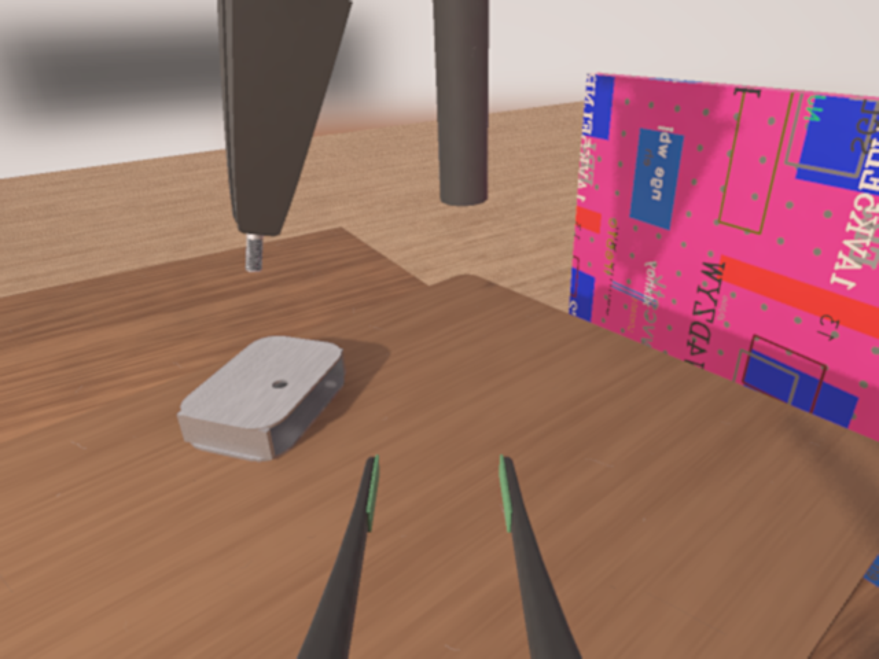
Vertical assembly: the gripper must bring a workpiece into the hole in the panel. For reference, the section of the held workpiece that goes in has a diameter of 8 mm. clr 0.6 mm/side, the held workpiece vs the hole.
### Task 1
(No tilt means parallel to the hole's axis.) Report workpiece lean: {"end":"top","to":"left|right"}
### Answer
{"end":"top","to":"right"}

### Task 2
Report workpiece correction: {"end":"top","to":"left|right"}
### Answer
{"end":"top","to":"left"}

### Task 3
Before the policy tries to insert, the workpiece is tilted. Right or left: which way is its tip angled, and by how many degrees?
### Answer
Left, 12 degrees

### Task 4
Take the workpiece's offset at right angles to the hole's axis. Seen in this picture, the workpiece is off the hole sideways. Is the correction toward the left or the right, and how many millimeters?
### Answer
Toward the right, 2.1 mm

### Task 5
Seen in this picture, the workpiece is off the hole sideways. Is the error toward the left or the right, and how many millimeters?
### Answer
Toward the left, 2.1 mm

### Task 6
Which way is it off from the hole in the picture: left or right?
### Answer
Left

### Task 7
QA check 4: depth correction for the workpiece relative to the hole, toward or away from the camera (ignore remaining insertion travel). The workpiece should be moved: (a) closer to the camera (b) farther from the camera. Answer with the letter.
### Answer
b

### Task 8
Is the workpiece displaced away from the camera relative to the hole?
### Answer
No
